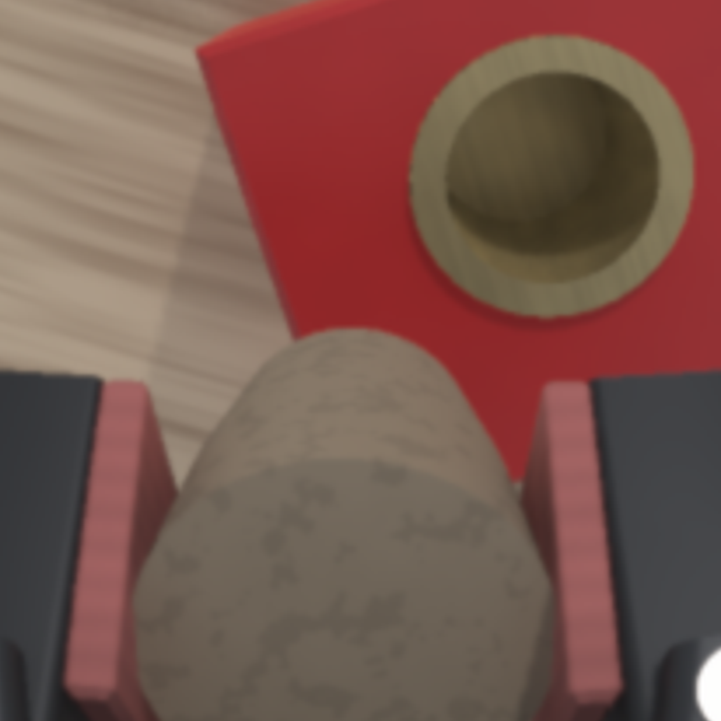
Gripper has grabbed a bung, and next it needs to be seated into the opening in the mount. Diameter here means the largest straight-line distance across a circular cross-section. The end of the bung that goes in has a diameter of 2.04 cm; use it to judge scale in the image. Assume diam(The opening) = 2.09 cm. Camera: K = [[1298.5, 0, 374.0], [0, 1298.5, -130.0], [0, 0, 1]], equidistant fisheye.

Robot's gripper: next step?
Shift the bung 18.8 mm right and 13.0 mm up in the image. Then push it straight in.
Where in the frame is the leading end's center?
(352, 439)
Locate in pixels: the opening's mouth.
(553, 179)
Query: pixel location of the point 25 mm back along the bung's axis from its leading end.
(345, 604)
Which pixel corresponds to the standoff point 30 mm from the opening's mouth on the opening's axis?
(609, 249)
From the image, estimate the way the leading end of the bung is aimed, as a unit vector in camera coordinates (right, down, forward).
[0.00, 0.06, 1.00]
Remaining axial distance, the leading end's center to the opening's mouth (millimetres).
Unclear from nearly end-on: about 24 to 37 mm. A side view would help.
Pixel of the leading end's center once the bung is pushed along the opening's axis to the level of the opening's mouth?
(357, 311)
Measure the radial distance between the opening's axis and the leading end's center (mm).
22.9 mm
